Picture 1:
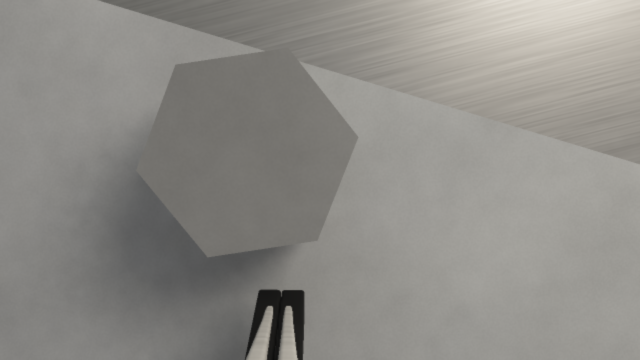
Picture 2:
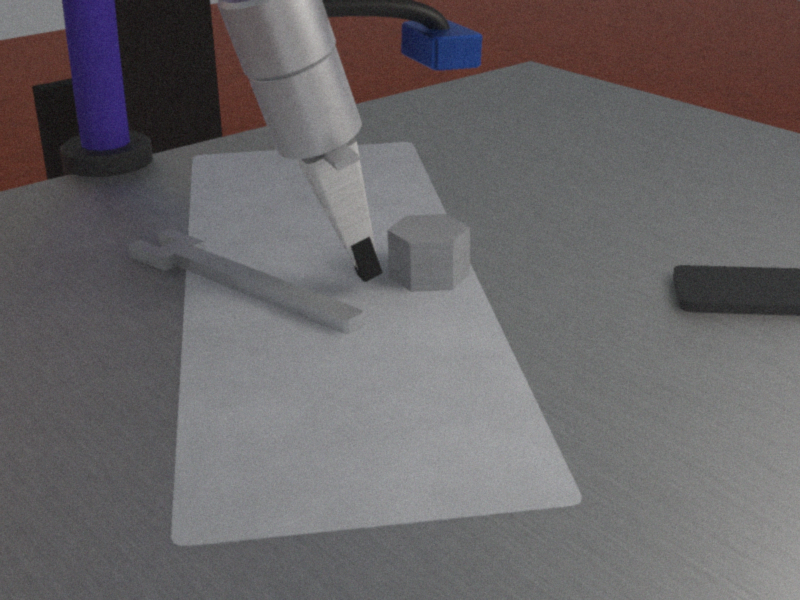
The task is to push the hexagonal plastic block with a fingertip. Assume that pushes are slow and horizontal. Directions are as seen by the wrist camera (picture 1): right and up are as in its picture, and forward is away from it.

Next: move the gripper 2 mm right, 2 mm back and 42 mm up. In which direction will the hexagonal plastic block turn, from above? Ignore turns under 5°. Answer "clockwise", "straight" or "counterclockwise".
counterclockwise

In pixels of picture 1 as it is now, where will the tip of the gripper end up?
[286, 188]

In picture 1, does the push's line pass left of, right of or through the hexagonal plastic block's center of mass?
Right of it
